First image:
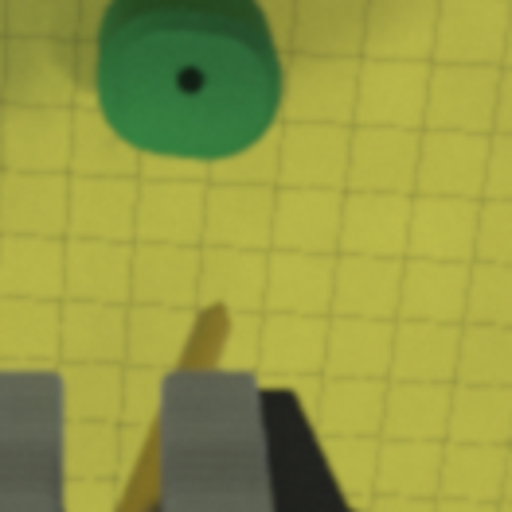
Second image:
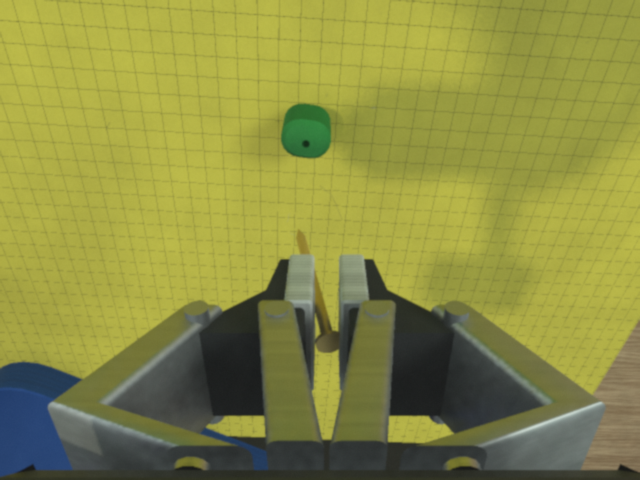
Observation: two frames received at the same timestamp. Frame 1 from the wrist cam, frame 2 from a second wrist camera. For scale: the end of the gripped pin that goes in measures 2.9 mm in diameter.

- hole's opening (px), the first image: (190, 80)
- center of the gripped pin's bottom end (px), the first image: (221, 303)
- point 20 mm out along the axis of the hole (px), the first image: (198, 139)
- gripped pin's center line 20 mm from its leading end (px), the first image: (177, 414)
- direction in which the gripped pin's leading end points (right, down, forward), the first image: [0.20, -0.39, 0.90]
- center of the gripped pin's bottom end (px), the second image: (298, 229)
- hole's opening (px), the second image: (305, 143)
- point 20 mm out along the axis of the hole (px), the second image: (304, 167)
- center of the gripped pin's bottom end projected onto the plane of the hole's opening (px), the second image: (305, 143)
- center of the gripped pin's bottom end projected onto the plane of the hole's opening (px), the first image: (191, 81)
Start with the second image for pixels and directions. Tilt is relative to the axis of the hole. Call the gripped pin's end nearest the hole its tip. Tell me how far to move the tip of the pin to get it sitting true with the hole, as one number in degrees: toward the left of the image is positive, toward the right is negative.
-11°
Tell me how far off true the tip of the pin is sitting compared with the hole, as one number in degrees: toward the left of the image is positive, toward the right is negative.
11°
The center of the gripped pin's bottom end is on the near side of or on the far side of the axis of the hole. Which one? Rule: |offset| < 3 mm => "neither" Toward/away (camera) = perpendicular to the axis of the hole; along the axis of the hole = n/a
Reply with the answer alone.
neither
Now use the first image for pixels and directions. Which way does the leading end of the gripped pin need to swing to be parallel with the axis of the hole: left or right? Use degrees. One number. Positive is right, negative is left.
-11
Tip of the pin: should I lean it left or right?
Left.
